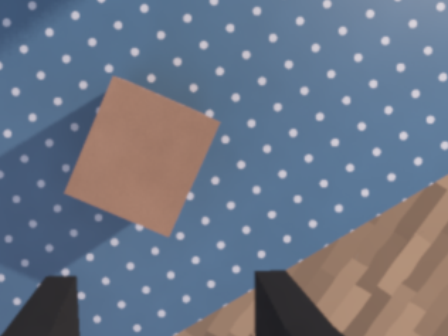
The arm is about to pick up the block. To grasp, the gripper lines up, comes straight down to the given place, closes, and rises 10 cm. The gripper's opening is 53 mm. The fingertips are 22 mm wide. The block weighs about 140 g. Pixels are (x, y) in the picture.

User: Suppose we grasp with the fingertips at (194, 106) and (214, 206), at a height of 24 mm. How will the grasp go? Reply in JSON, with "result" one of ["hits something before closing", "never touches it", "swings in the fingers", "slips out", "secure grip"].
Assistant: {"result": "hits something before closing"}
